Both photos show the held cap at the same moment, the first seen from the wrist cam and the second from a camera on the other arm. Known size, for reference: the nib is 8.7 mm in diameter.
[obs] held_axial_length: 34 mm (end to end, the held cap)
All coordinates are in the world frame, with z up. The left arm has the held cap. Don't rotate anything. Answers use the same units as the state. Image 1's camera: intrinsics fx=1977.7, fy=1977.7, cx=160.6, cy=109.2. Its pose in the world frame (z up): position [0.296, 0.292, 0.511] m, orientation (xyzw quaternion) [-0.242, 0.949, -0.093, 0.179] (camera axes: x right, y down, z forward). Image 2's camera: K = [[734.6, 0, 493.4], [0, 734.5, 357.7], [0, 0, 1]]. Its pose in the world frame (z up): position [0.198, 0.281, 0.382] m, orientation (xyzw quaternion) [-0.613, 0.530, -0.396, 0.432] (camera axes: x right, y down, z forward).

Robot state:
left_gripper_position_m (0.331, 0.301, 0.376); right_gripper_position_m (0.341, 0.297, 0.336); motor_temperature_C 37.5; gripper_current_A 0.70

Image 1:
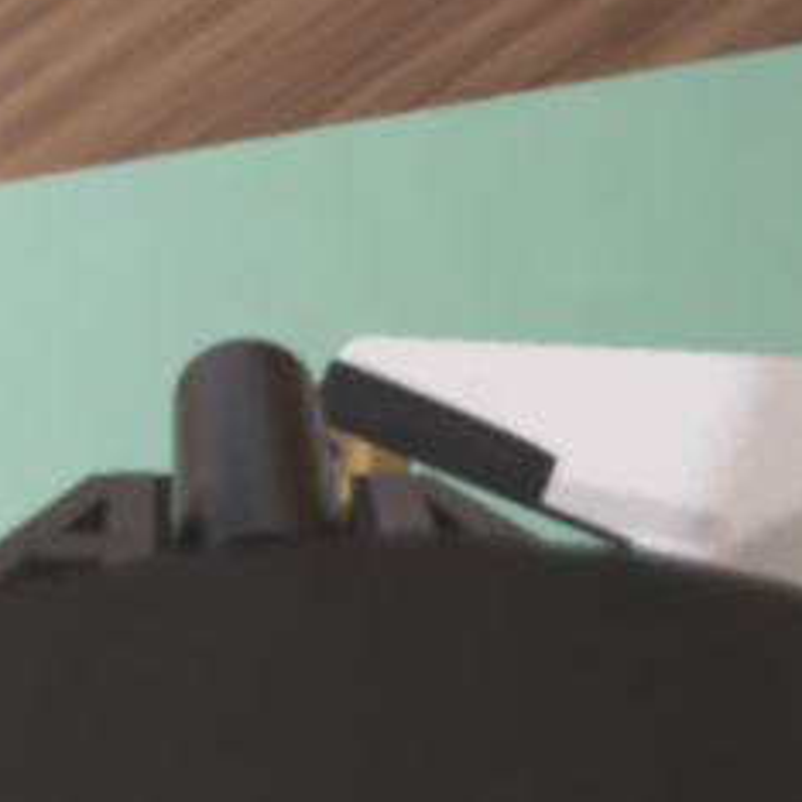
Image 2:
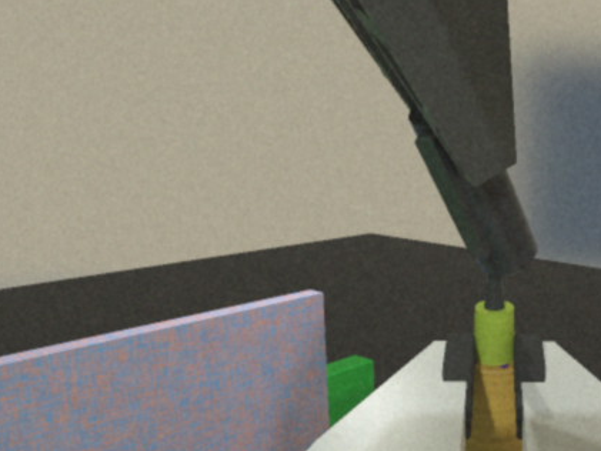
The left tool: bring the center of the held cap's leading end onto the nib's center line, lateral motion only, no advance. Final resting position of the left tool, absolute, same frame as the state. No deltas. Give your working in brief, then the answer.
Now at (0.331, 0.301, 0.376)
Move by (-0.002, 0.003, 0.000)
x: 0.331 - 0.002 = 0.329
y: 0.301 + 0.003 = 0.304
z: 0.376 + 0.000 = 0.376
Answer: (0.329, 0.304, 0.376)
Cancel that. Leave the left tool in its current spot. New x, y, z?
(0.331, 0.301, 0.376)
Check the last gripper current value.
0.70 A
